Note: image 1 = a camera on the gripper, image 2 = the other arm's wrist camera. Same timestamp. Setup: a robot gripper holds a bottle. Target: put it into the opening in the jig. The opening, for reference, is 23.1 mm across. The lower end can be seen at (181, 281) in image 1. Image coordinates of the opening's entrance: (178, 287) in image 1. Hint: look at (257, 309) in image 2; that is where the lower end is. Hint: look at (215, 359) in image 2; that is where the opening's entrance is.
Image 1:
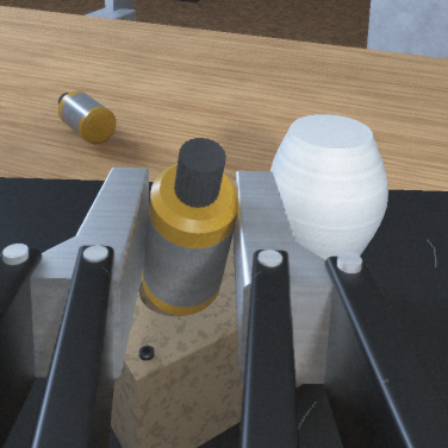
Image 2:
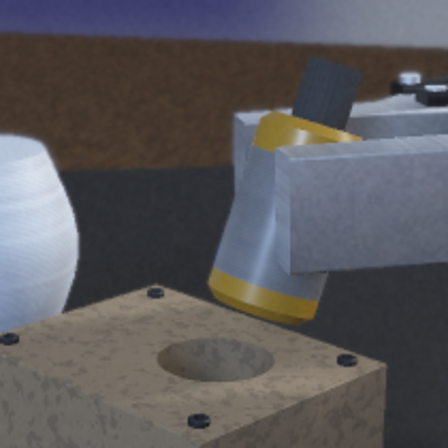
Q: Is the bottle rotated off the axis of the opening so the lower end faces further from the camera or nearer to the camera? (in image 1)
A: Further
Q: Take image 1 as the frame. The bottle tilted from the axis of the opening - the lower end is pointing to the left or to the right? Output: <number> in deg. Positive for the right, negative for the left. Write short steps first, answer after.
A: Lower end at (181, 281)
50 mm back along its center line: (202, 155)
If it were straight, that would be at (180, 114)
The difference has a component of 20.7 px to the right
At about 4.16 px/mm, that's 20.7 / 4.16 = 5.0 mm
Its upper end leans asin(5.0 / 50) = 6° that way, so its lower end points to the left
Answer: -6
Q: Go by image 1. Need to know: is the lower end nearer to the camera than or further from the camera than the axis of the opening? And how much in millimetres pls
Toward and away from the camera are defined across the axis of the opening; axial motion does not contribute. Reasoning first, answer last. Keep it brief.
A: Image 1: lower end at (181, 281), opening at (178, 287)
Image 2: lower end at (257, 309), opening at (215, 359)
Let g be the gap along the axis, d the offset away from image 1's camera, and s the offset to the right in image 1
s ≈ 0.9 mm
In image 1 it looks 1.7 mm out along the axis: 0.78 g + 0.63 d = 1.7
In image 2 it looks 8.1 mm across the axis (right is positive): -0.95 d - 0.3 s = 8.1
Solving: g = 9.3 mm, d = -8.8 mm
Answer: Nearer, 8.8 mm
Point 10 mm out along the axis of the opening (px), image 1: (178, 258)
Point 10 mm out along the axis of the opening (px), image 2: (216, 311)
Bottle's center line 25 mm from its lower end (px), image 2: (296, 188)
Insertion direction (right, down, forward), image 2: [0.00, 0.96, 0.27]
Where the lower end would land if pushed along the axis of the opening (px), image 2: (256, 353)
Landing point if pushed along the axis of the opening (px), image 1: (181, 309)
